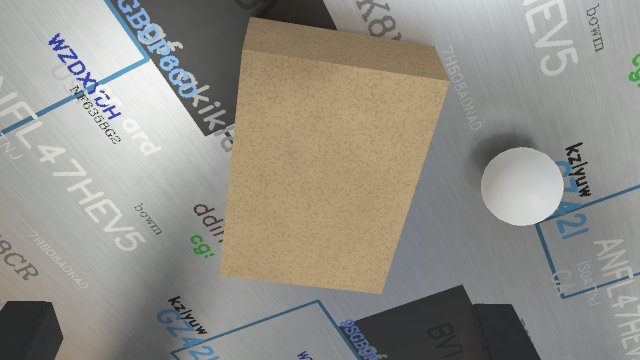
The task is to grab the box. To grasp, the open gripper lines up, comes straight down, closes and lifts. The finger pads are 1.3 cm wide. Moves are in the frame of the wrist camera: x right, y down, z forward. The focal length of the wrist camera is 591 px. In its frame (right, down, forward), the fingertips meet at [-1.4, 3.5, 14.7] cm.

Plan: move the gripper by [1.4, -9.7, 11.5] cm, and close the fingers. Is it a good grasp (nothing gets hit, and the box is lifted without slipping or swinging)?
No

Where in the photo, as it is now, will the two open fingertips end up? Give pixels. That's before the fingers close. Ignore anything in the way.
[205, 38] and [433, 42]

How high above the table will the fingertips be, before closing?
2.2 cm

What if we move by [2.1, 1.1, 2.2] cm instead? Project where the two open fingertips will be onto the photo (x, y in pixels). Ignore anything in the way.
[167, 339] and [519, 340]

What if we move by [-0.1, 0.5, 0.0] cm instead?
[53, 339] and [459, 340]
